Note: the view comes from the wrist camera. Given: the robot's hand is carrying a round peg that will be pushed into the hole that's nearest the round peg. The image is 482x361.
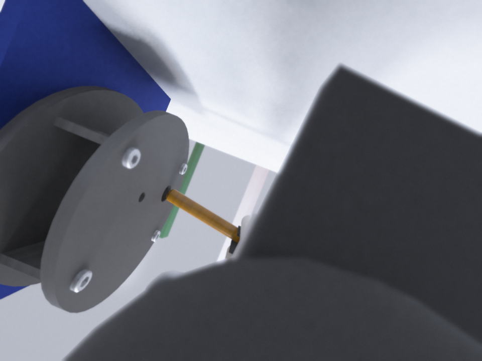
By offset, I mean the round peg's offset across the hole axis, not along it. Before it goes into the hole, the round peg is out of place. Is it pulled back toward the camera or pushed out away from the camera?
Pushed out

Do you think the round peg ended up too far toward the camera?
No

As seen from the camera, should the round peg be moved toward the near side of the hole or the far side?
near

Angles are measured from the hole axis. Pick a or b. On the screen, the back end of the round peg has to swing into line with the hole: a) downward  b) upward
b

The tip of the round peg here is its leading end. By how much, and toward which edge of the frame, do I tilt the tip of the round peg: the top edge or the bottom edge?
8.9° toward the bottom edge
